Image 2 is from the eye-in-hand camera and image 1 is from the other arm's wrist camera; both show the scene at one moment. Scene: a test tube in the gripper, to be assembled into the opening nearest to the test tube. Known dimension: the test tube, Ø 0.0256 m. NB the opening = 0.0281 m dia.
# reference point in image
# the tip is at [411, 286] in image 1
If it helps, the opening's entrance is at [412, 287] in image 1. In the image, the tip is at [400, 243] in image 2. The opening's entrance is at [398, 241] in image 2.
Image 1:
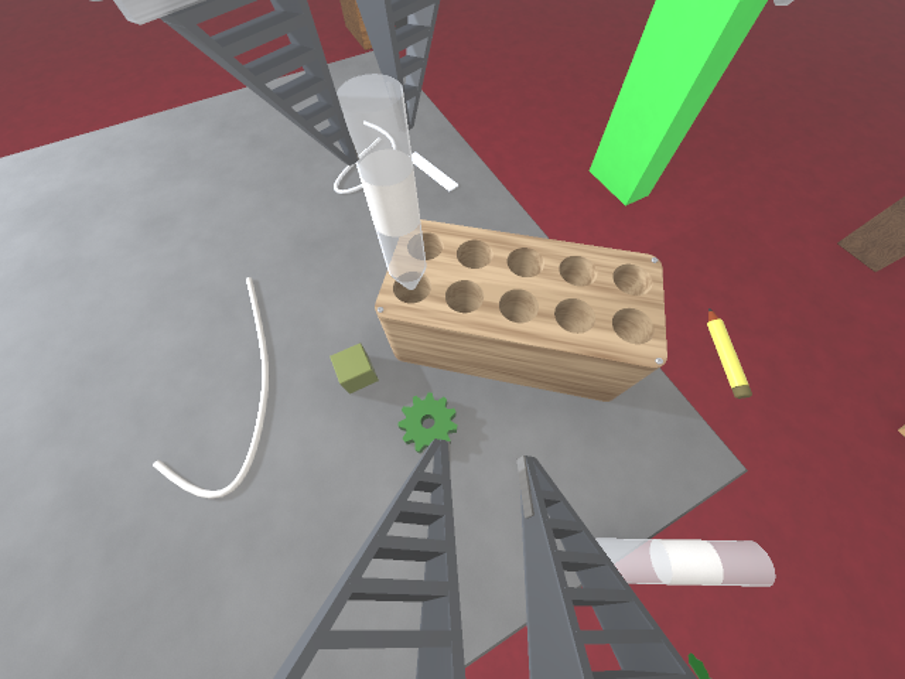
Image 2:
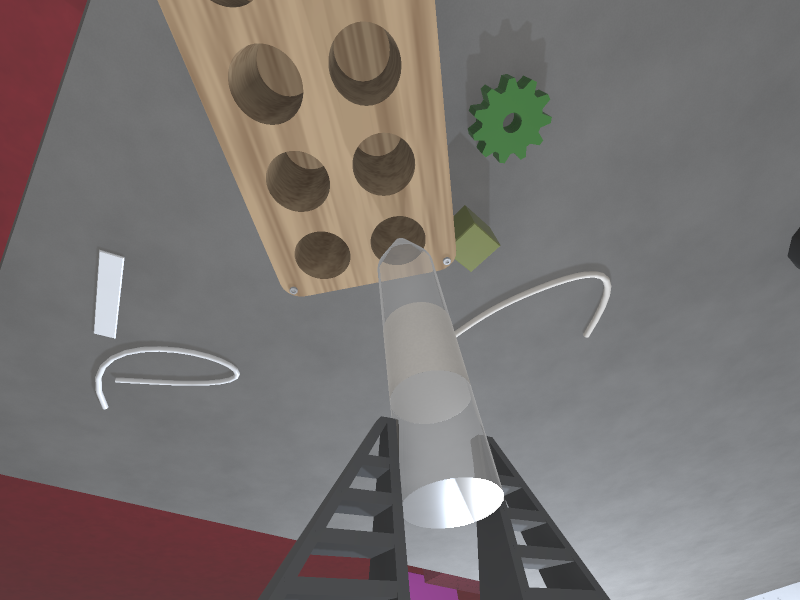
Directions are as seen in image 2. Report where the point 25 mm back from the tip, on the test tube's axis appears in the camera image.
[406, 270]
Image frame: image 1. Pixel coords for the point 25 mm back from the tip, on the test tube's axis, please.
[406, 264]
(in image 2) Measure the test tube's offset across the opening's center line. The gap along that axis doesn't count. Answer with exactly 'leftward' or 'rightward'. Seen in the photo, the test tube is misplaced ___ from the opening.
rightward
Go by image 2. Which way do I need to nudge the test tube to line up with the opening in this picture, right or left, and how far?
Left, 1.0 mm
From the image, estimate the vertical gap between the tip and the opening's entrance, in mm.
2.3
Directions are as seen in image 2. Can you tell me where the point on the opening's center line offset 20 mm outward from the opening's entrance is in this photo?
[402, 262]
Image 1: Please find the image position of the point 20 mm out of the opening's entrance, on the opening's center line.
[408, 270]
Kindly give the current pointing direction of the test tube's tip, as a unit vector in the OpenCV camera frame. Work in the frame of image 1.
[0.02, 0.44, 0.90]
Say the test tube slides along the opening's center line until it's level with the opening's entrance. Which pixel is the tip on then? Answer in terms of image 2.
[400, 241]
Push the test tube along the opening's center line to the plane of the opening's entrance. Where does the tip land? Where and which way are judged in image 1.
[411, 288]
